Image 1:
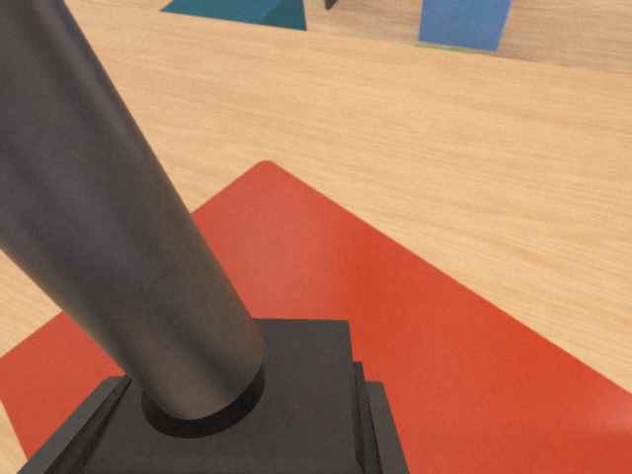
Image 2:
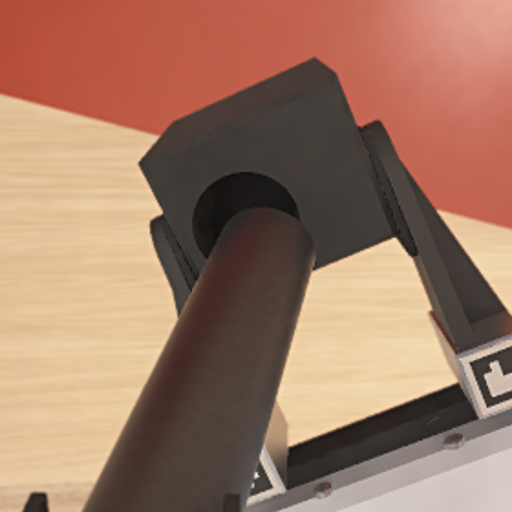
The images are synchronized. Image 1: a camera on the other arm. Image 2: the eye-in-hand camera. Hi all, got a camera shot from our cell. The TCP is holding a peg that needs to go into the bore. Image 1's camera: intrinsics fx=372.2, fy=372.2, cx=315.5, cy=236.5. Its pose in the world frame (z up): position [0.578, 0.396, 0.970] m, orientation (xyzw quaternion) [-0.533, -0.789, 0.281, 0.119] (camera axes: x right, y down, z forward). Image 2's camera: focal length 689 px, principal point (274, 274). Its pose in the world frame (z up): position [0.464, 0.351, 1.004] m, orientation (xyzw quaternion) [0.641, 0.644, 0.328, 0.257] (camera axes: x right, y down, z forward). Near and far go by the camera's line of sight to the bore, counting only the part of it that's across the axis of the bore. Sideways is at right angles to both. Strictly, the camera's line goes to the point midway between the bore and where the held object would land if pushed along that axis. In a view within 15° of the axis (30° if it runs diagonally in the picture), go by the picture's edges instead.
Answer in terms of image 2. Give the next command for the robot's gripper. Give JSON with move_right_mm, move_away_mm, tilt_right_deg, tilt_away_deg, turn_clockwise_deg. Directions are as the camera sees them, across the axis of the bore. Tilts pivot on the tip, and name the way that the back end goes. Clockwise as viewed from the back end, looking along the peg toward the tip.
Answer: {"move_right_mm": -4.7, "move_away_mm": -2.4, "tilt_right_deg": 12, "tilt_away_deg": -16, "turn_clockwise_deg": 0}
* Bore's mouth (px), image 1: (205, 382)
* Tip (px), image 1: (210, 363)
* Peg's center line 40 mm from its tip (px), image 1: (63, 171)
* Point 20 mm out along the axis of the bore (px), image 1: (192, 303)
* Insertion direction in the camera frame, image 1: [-0.02, 0.89, 0.45]
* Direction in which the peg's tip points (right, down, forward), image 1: [0.29, 0.78, 0.56]
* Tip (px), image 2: (267, 249)
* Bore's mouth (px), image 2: (246, 225)
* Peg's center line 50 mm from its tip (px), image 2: (199, 426)
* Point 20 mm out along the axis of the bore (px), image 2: (244, 254)
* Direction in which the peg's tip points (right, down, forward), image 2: [0.20, -0.58, 0.79]
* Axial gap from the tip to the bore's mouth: 9.8 mm
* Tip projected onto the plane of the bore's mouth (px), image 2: (267, 236)
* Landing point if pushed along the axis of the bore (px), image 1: (216, 400)

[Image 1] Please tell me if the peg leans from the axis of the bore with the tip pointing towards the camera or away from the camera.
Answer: Away

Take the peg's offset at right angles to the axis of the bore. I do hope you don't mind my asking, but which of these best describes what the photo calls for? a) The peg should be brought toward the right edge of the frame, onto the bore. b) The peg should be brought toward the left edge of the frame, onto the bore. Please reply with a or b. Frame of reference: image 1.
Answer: b
